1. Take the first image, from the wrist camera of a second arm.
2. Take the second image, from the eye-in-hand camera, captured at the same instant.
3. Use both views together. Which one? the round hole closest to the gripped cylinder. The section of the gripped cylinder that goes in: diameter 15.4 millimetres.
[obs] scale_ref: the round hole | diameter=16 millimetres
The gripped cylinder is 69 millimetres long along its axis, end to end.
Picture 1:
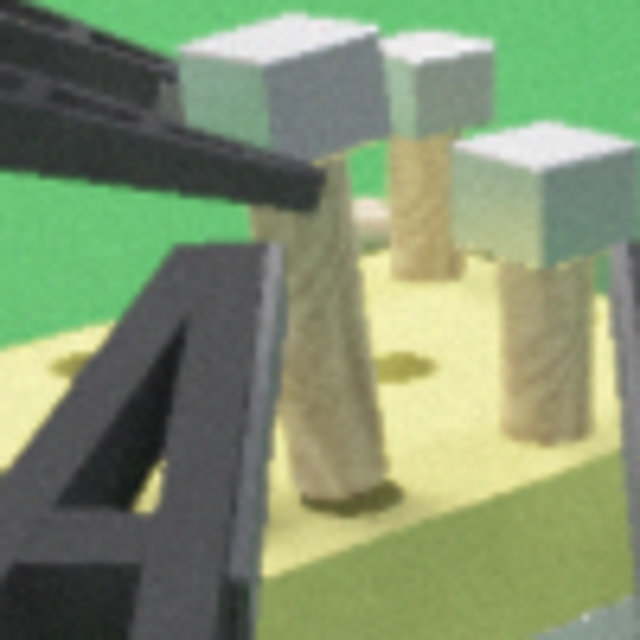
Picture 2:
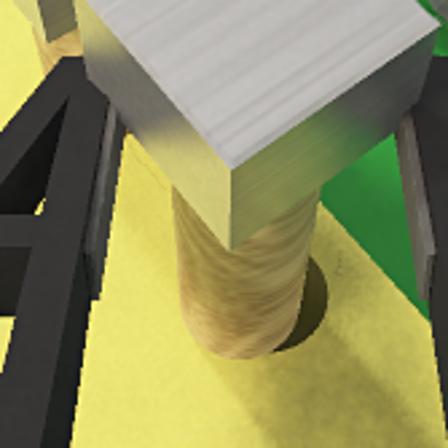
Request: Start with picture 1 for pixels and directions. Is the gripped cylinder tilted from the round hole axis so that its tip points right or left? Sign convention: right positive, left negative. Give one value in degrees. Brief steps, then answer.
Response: Tip at (341, 482)
50 mm back along its center line: (294, 166)
If it were straight, that would be at (325, 161)
The difference has a component of 31.1 px left
At about 6.97 px/mm, that's 31.1 / 6.97 = 4.5 mm
Its rear end leans asin(4.5 / 50) = 5° that way, so its tip points right
Final answer: 5
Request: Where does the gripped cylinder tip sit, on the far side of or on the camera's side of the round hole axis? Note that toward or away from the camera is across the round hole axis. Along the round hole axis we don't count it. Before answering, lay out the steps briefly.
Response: Picture 1: tip at (341, 482), round hole at (352, 495)
Picture 2: tip at (239, 304), round hole at (267, 294)
Let g be the gap along the axis, d the offset away from picture 1's camera, and s the offset to the right in picture 1
s ≈ -1.6 mm
In picture 1 it looks 2.1 mm out along the axis: 0.92 g + 0.4 d = 2.1
In picture 2 it looks -3.5 mm across the axis (right is positive): -1.0 d - 0.04 s = -3.5
Solving: g = 0.7 mm, d = 3.6 mm
Final answer: far side
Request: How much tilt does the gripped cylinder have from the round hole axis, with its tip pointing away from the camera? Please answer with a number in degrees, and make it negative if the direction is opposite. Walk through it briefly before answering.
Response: If it were straight, the gripped cylinder would be seen about 67° from end-on
It's seen about 65° from end-on
Its rear end leans 67 - 65 = 2° towards the camera, so its tip points away from the camera
Final answer: 2
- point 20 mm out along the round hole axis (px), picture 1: (346, 370)
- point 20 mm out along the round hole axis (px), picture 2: (267, 219)
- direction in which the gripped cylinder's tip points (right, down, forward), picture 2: [-0.03, 0.52, 0.85]
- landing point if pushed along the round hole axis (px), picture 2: (239, 306)
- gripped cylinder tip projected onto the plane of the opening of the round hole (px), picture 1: (341, 486)
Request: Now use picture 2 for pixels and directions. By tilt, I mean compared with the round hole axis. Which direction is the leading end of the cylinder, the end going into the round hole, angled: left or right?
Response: left
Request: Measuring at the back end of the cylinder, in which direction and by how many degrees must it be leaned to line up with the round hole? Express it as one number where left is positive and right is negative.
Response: +2°
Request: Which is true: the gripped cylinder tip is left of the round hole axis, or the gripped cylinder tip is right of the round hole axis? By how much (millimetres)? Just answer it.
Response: left, 3.6 mm
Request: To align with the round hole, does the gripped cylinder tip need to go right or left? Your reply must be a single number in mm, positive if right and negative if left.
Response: 3.6
